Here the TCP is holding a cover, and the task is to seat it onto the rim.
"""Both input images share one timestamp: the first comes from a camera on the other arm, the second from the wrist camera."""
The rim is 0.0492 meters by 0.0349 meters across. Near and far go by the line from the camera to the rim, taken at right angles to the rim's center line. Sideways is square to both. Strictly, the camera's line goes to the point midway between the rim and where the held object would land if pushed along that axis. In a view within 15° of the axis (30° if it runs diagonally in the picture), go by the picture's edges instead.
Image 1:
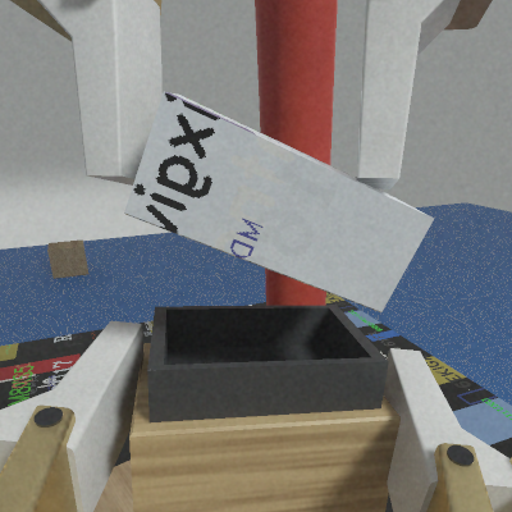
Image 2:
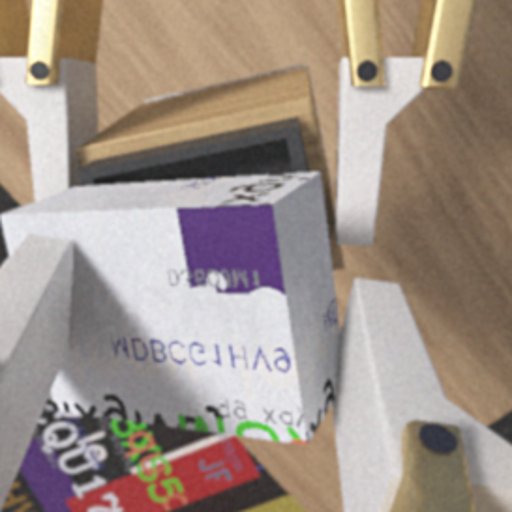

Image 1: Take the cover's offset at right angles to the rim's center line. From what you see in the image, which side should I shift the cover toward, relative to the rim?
The right
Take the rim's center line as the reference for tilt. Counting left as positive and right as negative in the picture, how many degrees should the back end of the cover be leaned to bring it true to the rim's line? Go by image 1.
20°
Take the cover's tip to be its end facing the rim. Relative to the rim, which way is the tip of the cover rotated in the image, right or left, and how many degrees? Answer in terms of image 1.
Left, 20 degrees
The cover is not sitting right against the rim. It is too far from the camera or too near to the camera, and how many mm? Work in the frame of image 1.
Too far from the camera, by 3.6 mm.
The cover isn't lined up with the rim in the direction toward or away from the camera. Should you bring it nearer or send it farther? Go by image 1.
Nearer
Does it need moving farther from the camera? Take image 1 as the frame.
No.
